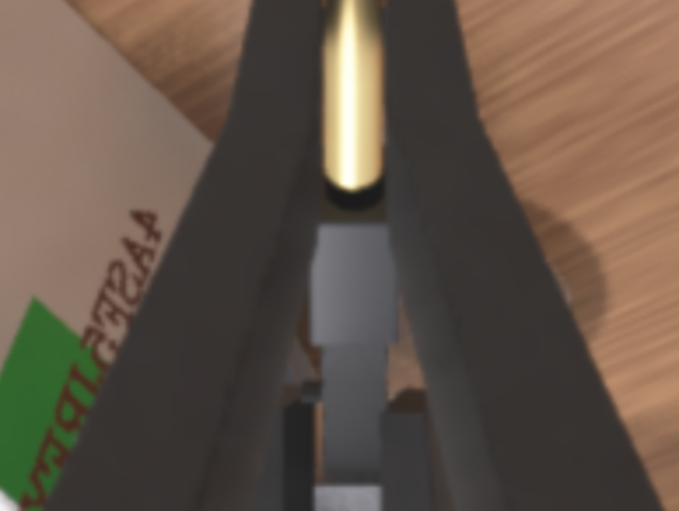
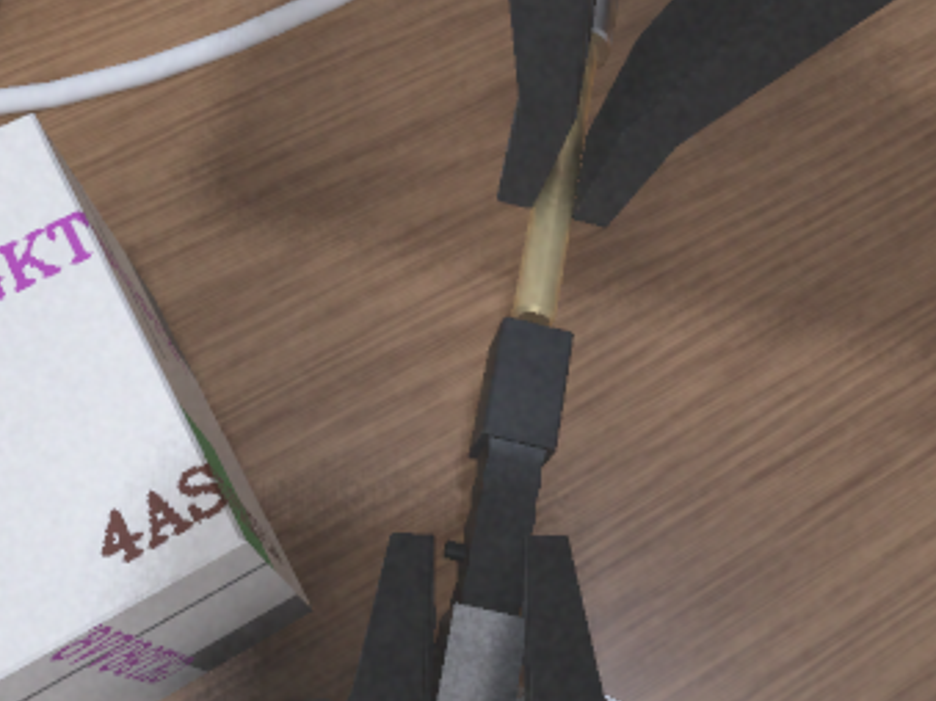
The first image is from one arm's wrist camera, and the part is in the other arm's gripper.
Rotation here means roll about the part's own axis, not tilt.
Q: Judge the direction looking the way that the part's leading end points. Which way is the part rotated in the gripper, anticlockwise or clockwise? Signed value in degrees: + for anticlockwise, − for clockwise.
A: -10
